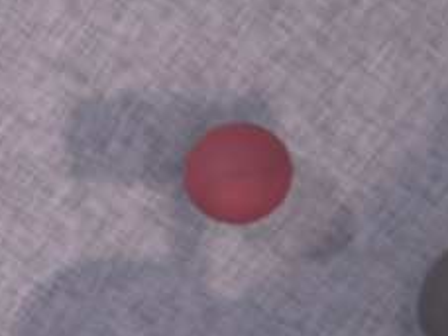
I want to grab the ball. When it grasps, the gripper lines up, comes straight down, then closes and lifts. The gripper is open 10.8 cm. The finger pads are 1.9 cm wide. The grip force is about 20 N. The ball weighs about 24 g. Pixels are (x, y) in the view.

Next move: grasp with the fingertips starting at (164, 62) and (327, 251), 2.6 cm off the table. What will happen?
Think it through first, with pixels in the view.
Way in: clear.
The fingers overlap it by 1.7 cm from their tips.
Width at the pads: 4.0 cm
Once gripped, the pads press on it about 10° from head-on.
Weight: about 24 g
Center of mass: (236, 173), 0.6 cm horizontally from the middle of where it's gripped
The pads can hold that.
Answer: It's held firmly, and lifts cleanly.
